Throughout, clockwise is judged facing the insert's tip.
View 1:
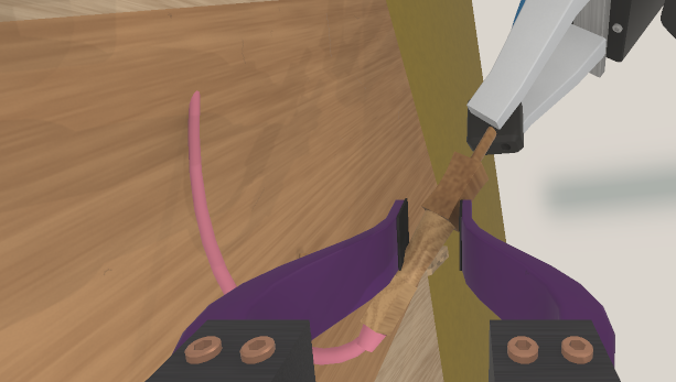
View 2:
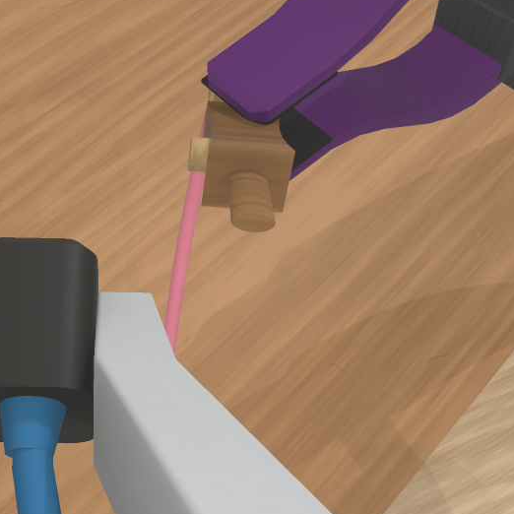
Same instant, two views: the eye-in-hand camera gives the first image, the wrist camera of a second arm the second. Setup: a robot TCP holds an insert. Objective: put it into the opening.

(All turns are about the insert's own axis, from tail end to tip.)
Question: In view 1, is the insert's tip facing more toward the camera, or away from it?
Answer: away
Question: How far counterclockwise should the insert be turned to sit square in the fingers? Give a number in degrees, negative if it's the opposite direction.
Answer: 15
